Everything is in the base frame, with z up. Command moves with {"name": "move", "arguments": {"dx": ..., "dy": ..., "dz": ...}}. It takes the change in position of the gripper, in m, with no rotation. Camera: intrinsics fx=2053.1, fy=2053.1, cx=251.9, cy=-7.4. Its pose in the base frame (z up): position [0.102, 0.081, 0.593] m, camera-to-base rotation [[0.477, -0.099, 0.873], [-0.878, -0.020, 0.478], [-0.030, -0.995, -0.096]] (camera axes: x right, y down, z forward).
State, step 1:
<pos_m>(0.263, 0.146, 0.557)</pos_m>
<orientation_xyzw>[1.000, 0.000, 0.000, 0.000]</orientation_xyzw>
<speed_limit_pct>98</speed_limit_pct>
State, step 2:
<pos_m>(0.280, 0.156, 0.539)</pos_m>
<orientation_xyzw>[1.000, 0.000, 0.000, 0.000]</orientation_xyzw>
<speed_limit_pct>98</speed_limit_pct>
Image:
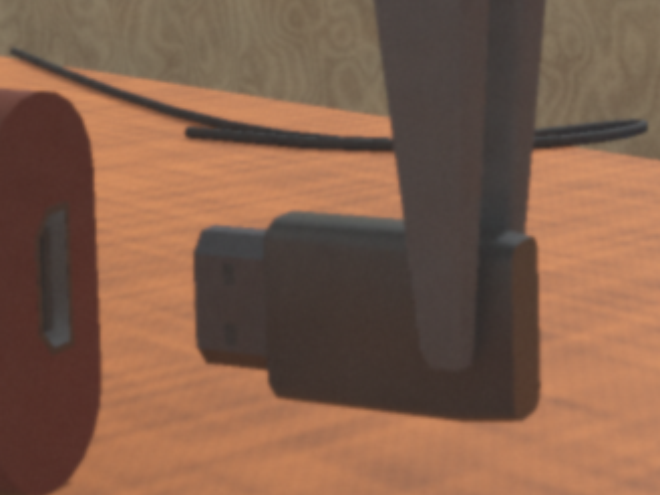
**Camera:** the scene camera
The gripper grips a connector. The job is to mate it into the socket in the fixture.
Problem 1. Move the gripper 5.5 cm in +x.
{"name": "move", "arguments": {"dx": 0.055, "dy": 0.000, "dz": 0.000}}
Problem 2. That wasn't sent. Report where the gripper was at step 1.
(0.263, 0.146, 0.557)
